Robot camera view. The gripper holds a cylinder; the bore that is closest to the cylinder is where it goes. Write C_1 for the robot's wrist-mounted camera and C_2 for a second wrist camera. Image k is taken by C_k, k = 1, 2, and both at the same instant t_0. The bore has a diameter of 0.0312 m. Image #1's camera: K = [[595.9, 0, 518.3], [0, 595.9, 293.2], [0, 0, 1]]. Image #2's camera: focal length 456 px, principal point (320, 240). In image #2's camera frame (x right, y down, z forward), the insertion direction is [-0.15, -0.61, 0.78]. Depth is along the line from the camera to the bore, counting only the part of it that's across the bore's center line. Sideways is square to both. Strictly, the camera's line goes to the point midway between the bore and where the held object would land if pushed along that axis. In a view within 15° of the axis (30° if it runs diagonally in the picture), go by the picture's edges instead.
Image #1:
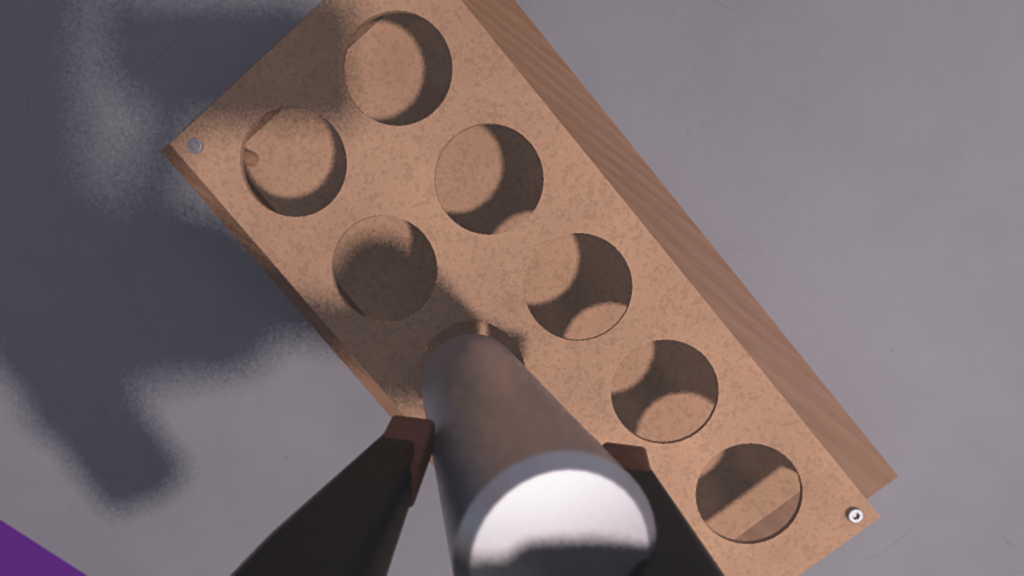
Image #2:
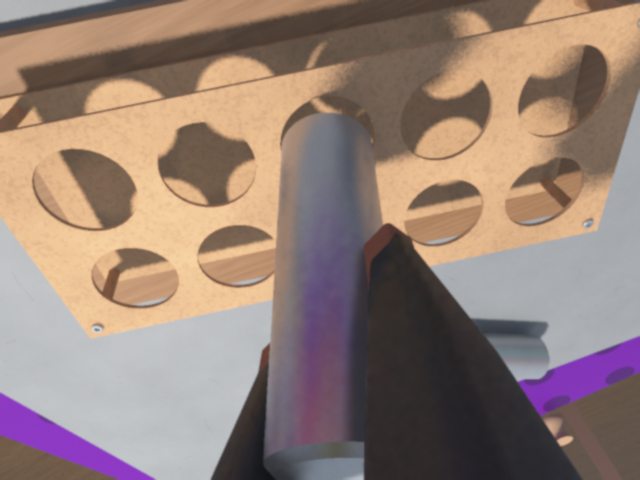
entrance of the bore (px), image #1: (472, 373)
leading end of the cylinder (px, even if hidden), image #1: (470, 381)
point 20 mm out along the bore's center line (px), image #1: (463, 391)
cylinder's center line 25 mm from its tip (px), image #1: (483, 406)
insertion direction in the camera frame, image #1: [0.04, -0.11, 0.99]
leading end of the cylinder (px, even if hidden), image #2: (326, 146)
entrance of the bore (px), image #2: (327, 142)
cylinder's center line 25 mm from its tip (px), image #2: (328, 203)
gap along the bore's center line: 4.4 mm
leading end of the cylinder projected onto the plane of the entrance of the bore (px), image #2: (324, 140)
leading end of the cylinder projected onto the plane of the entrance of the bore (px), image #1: (472, 377)
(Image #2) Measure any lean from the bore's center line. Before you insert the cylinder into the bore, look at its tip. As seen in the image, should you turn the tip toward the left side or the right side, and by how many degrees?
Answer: The left side, 10.7 degrees
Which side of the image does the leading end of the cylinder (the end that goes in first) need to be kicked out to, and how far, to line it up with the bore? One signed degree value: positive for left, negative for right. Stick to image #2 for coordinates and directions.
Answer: 10.7°
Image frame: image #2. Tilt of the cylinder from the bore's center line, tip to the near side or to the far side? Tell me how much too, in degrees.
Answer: 9.5° to the near side
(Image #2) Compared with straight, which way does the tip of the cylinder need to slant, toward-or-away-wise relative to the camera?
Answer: Away from the camera
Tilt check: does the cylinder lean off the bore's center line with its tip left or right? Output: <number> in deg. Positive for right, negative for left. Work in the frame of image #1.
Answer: -12.8
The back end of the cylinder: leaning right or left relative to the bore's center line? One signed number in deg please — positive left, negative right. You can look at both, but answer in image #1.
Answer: -12.8
